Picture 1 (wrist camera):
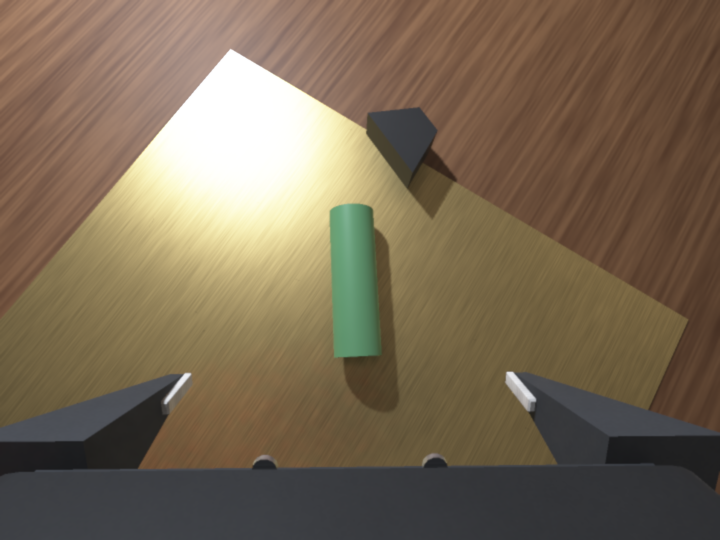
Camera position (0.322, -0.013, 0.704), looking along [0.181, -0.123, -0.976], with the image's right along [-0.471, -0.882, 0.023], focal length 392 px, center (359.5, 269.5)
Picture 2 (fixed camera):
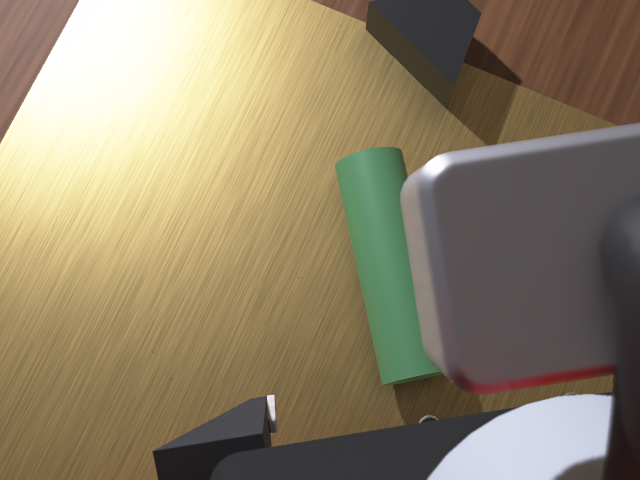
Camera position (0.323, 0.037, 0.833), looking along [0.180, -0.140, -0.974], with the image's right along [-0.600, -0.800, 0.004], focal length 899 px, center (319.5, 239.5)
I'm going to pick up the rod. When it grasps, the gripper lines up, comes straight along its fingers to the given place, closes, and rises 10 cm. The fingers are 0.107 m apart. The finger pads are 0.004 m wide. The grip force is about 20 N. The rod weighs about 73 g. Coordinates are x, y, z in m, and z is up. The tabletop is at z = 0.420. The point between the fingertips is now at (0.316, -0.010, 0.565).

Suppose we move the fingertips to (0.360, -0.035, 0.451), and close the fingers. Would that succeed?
No
